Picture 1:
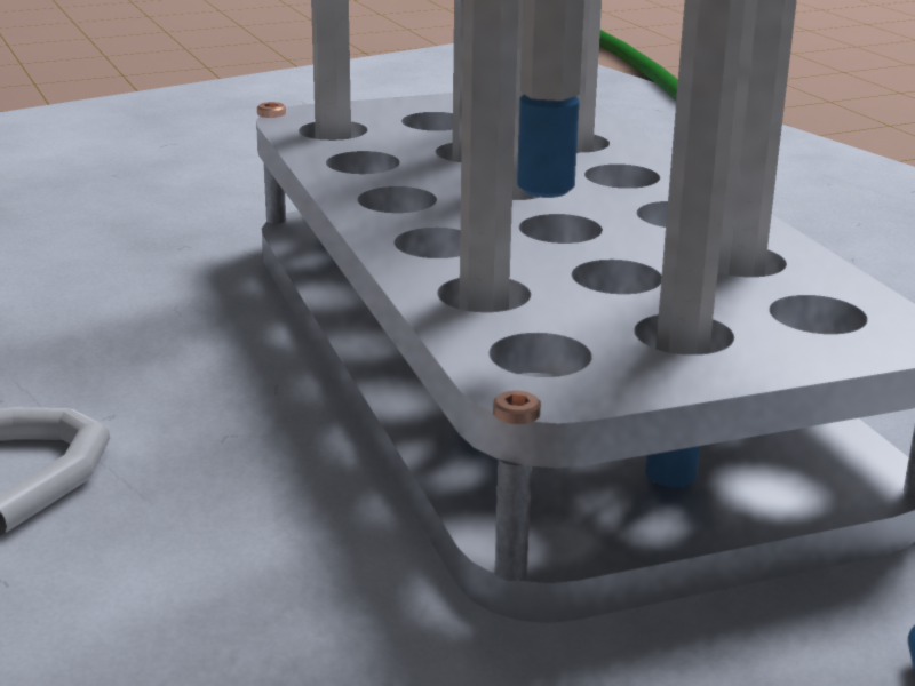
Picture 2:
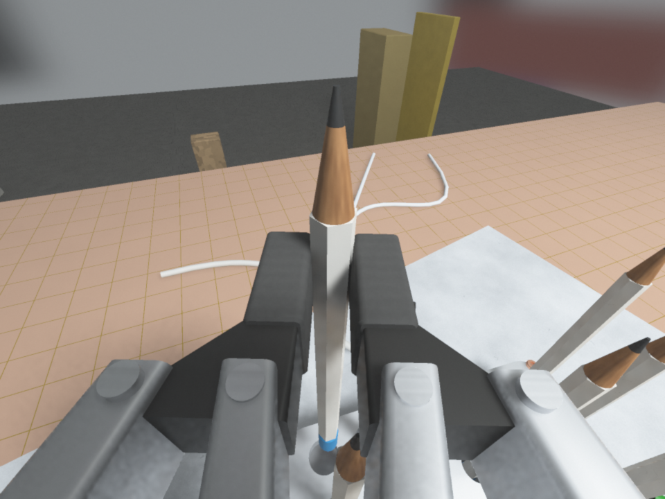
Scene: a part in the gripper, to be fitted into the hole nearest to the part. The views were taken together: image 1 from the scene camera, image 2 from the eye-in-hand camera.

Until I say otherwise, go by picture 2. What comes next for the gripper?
It's lined up and straight, so push it straight in.
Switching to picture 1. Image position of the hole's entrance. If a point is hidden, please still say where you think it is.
[540, 354]
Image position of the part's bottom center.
[545, 190]
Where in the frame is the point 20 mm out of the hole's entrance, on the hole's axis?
[545, 235]
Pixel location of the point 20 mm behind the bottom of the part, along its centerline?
[551, 58]
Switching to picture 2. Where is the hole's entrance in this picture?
[324, 456]
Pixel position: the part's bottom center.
[328, 440]
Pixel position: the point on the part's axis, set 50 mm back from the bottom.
[329, 397]
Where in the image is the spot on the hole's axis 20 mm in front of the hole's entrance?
[324, 445]
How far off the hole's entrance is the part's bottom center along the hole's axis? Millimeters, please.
26.6 mm
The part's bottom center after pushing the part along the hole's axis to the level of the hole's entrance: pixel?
[327, 456]
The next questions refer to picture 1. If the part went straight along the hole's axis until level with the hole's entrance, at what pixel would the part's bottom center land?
[538, 349]
